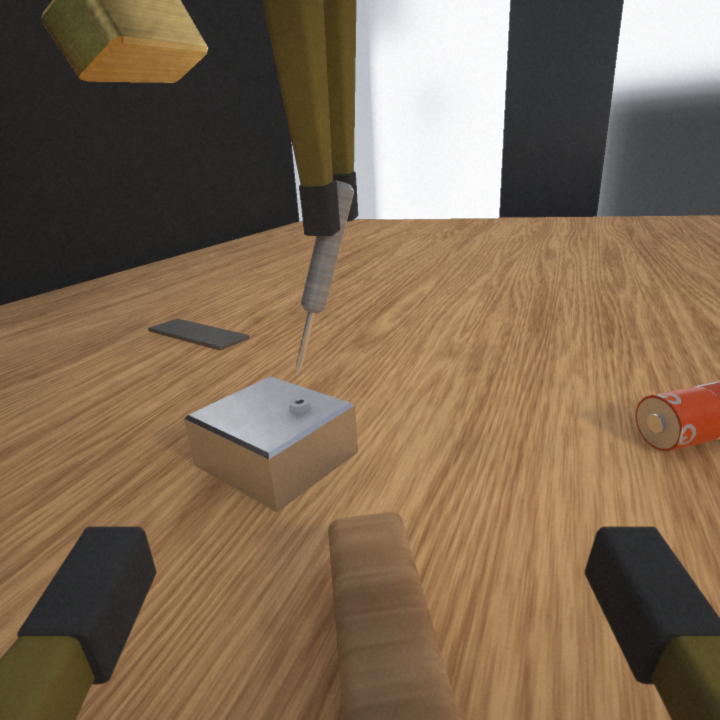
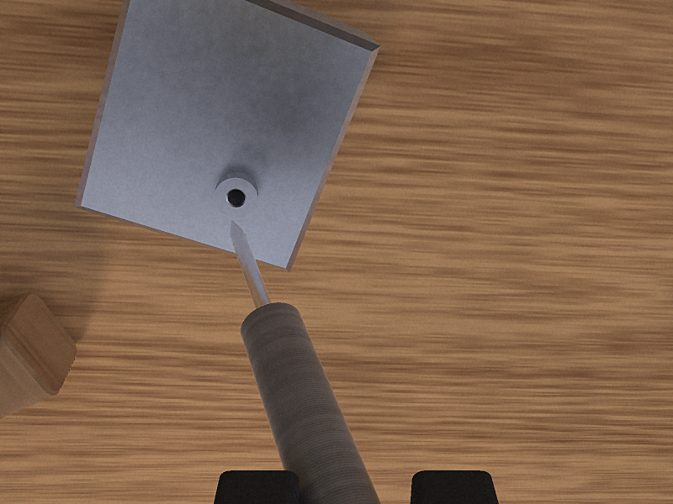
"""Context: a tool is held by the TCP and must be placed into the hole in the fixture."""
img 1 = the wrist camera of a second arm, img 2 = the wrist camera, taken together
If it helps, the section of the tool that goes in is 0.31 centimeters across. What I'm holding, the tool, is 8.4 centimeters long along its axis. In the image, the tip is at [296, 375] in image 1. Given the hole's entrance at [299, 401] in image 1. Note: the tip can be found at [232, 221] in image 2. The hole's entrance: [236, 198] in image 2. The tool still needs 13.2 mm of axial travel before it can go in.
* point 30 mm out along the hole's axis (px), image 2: [227, 255]
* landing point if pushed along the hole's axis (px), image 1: [299, 401]
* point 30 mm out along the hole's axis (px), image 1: [292, 340]

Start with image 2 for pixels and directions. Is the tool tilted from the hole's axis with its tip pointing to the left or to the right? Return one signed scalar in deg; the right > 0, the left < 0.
-17
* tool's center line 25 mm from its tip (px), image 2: [261, 300]

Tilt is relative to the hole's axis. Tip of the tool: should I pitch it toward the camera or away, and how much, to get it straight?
Away, 11°

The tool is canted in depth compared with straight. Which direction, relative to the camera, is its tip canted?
Toward the camera
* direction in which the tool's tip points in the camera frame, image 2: [-0.34, -0.62, 0.71]
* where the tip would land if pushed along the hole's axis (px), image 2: [235, 198]
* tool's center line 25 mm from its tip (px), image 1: [309, 321]
